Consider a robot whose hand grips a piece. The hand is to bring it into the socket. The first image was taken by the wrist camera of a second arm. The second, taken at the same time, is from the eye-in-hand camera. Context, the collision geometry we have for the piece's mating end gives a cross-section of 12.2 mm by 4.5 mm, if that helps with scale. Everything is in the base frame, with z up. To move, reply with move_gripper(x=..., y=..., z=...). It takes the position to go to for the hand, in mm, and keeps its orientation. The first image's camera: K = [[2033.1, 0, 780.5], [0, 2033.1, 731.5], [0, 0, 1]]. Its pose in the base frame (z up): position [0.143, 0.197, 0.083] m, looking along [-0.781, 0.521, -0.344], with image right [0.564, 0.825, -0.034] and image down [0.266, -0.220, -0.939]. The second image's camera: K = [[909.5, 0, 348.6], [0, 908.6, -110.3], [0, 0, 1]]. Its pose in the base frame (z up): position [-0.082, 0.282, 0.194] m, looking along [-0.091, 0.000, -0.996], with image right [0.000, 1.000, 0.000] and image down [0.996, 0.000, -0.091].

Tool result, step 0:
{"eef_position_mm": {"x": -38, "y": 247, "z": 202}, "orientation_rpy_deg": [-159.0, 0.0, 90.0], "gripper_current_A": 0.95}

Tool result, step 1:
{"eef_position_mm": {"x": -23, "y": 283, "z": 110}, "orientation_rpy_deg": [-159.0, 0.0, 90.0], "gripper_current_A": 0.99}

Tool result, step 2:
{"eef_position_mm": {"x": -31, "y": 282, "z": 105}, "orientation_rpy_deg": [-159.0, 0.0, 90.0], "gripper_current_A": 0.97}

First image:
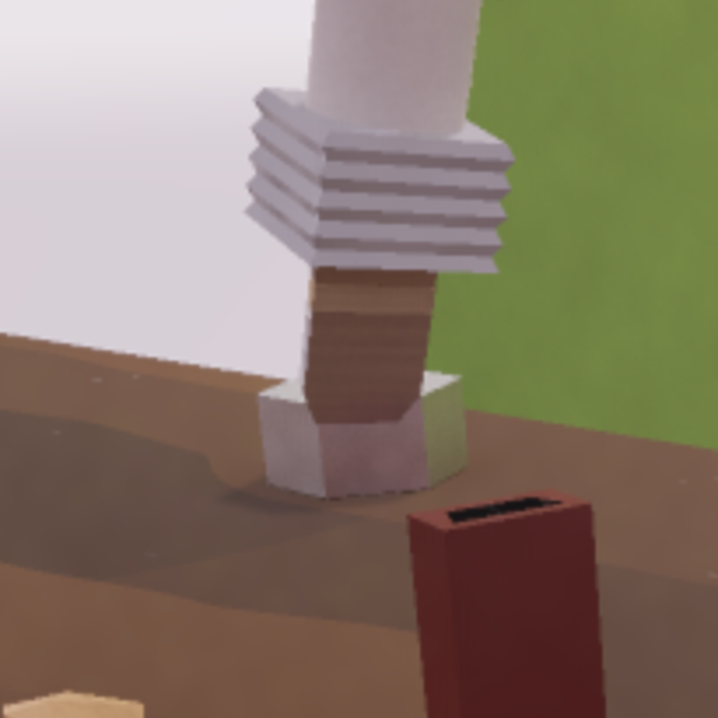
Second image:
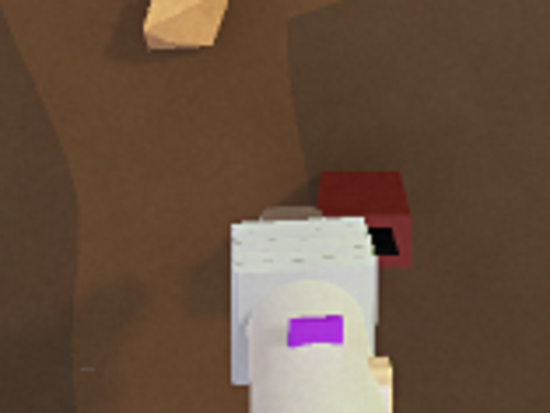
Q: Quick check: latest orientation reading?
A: [-159.0, 0.0, 90.0]
